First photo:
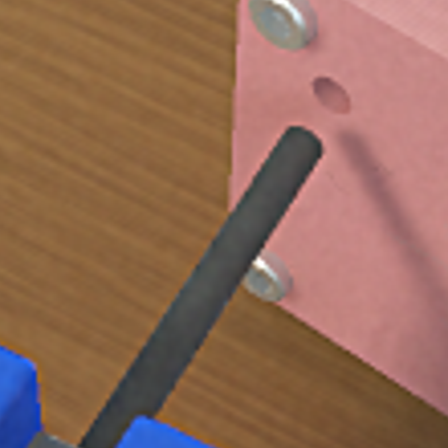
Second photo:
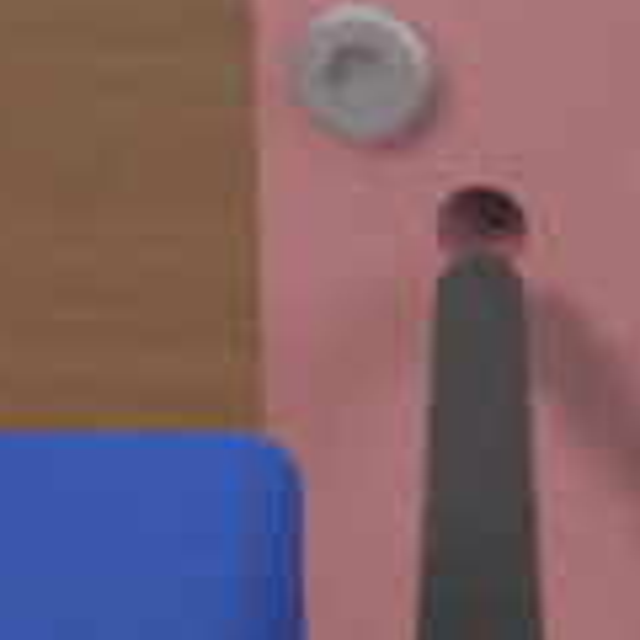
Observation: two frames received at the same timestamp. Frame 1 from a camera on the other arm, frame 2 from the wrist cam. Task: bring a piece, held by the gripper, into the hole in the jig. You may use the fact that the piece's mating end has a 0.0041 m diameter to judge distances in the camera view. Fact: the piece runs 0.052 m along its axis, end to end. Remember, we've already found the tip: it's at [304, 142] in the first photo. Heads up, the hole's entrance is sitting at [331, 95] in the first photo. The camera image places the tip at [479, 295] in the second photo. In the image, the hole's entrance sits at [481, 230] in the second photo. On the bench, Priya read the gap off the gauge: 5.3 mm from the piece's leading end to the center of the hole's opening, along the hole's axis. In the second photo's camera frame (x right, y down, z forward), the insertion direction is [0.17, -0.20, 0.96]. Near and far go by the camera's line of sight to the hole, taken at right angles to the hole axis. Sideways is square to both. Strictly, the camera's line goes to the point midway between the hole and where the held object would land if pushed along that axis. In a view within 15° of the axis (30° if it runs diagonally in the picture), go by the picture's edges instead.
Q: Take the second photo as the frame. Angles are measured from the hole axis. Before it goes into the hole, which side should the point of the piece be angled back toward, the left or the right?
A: It should be angled back toward the right.
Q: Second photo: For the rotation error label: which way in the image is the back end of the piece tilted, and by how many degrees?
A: Right, 9°
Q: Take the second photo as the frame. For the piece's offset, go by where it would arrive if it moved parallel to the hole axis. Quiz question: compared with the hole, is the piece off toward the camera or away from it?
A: Away from it
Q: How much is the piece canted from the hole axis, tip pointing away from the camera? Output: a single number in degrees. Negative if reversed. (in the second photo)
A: 4
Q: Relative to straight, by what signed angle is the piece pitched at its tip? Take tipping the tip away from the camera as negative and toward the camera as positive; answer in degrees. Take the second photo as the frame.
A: -4°
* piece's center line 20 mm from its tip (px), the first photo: [200, 303]
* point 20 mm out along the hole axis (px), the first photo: [197, 234]
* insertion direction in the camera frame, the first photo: [0.62, -0.65, 0.45]
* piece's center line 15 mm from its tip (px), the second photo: [479, 458]
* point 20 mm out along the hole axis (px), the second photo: [390, 426]
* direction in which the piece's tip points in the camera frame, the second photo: [0.00, -0.21, 0.98]
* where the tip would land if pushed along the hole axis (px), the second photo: [499, 251]
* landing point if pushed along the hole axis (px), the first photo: [338, 106]
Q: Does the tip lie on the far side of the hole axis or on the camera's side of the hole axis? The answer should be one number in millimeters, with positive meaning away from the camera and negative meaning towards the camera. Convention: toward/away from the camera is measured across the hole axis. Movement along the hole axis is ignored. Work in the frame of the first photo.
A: 0.6
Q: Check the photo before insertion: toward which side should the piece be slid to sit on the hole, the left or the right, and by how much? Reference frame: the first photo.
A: The left, 1.2 mm
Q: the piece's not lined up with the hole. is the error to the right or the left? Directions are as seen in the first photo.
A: to the right
